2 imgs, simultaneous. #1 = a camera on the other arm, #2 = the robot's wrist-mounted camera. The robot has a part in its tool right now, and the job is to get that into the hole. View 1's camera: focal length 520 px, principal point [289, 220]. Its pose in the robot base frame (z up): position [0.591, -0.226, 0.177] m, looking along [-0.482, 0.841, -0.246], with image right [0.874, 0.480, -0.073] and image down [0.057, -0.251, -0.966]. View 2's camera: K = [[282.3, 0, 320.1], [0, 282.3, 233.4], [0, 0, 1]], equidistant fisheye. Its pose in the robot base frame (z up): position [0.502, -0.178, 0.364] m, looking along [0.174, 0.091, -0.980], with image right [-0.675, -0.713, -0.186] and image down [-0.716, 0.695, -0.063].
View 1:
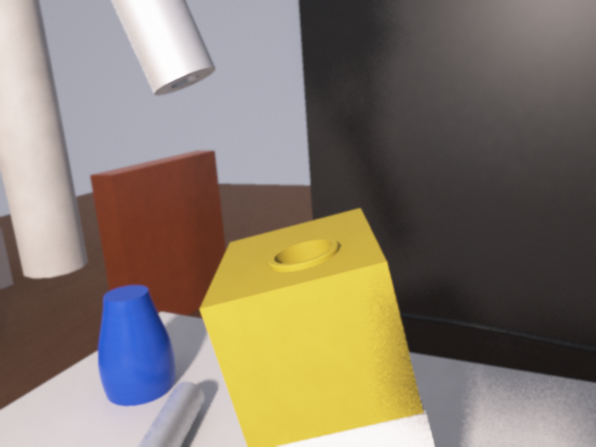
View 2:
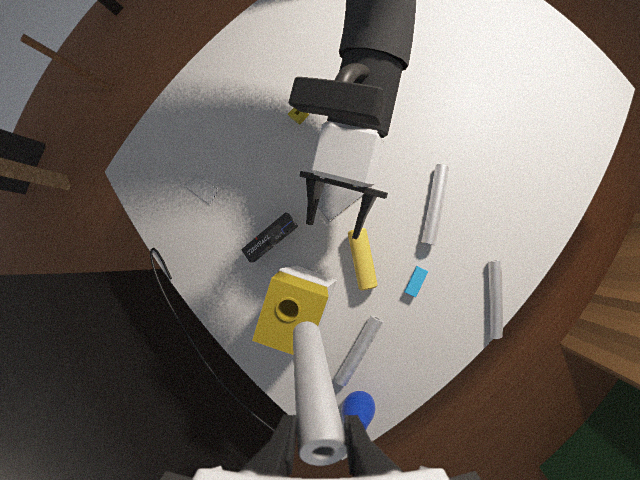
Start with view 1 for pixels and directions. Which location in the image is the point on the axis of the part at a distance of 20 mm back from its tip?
[154, 13]
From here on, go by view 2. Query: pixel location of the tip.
[306, 333]
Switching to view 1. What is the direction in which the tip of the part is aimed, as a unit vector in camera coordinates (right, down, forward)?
[0.40, 0.91, 0.14]
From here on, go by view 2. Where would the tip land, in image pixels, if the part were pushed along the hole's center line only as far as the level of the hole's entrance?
[309, 311]
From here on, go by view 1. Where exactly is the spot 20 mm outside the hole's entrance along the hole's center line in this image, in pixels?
[285, 191]
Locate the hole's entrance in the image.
[302, 251]
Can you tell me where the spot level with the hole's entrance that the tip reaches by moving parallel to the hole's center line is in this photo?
[245, 271]
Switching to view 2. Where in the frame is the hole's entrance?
[288, 309]
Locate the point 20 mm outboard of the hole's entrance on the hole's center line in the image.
[285, 316]
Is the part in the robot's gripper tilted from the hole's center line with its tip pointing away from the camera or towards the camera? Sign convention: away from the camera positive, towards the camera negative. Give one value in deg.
-5
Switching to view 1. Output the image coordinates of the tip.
[185, 81]
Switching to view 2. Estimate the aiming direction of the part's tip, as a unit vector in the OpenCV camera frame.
[-0.10, -0.13, 0.99]
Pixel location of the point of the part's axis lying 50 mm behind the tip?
[312, 376]
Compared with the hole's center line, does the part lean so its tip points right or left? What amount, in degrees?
left, 8°
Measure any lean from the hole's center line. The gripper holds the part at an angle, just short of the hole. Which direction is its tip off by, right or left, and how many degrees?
Left, 8 degrees
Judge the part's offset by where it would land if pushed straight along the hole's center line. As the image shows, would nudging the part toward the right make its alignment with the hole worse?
Yes
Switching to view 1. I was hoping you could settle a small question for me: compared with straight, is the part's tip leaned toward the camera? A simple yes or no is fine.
Yes
